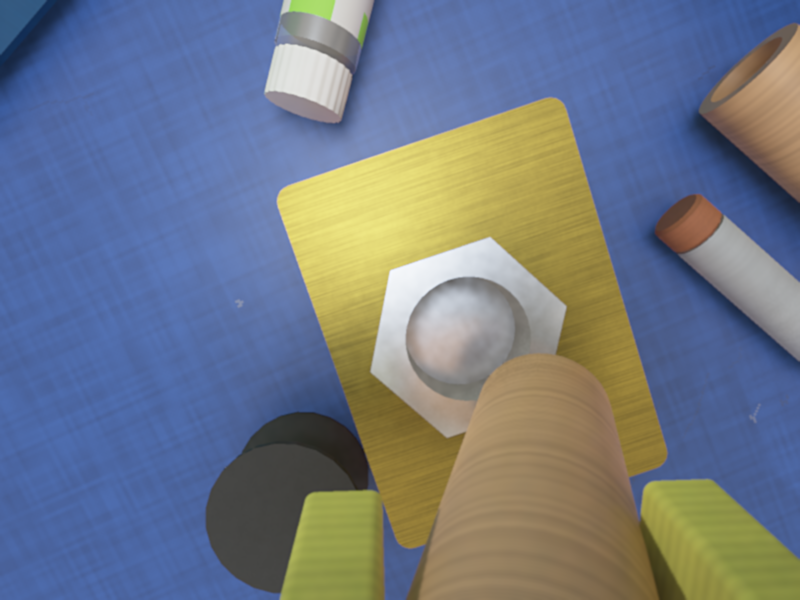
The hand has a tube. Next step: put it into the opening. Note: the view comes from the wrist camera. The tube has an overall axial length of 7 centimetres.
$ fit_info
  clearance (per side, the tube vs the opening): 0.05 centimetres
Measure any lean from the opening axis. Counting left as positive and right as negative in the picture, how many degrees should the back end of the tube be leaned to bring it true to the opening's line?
-17°
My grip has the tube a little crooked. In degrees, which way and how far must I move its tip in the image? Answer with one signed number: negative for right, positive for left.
17°
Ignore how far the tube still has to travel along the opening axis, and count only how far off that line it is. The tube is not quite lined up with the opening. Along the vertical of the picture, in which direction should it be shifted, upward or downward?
Upward
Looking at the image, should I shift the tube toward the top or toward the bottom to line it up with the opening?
Shift it toward the top of the image.
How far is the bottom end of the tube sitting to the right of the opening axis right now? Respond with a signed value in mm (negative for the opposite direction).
15.2
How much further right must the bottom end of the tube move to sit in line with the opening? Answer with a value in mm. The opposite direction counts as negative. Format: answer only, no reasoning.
-15.2
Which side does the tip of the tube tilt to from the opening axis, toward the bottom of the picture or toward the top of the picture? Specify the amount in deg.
8° up
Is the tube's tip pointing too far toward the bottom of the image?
No
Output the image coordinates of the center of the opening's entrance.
(468, 339)
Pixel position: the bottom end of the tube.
(542, 414)
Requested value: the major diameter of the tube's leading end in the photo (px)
135
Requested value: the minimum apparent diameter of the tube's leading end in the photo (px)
117
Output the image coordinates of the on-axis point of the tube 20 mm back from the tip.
(539, 463)
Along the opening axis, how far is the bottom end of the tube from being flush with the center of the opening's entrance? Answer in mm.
Unclear from nearly end-on: roughly 6 to 18 mm. A side view would settle it.
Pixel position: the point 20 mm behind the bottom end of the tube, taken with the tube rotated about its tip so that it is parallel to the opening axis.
(575, 449)
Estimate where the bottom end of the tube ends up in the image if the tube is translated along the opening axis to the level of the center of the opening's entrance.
(532, 403)
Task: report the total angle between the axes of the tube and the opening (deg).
19
